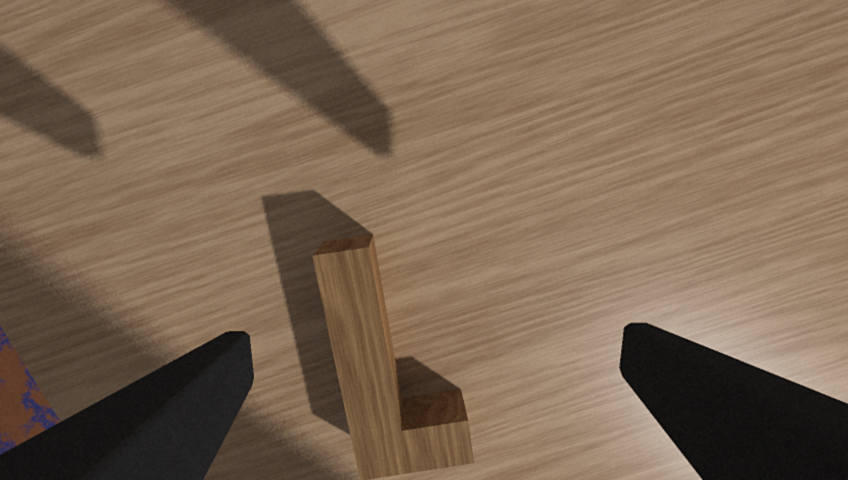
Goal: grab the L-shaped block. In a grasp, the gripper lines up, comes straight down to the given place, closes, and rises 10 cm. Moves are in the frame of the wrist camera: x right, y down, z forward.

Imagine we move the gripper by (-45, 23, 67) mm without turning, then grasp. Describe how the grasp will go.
It's held firmly, and lifts cleanly.

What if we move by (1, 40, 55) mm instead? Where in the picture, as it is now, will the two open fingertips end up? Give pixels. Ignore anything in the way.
(308, 416) and (564, 408)

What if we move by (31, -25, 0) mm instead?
(358, 268) and (723, 263)
